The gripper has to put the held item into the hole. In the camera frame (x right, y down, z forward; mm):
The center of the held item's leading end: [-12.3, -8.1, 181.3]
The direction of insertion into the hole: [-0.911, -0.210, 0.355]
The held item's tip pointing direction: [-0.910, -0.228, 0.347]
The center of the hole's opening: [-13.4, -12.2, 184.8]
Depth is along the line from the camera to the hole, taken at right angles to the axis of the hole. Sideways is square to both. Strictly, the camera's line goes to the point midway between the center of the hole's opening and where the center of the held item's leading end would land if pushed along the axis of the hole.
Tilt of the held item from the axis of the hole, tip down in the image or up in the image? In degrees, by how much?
1.0° up

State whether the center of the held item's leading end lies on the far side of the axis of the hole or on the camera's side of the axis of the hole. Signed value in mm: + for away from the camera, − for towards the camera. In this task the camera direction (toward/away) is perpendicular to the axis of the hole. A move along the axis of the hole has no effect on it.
-2.7

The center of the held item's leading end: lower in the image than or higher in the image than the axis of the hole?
Lower
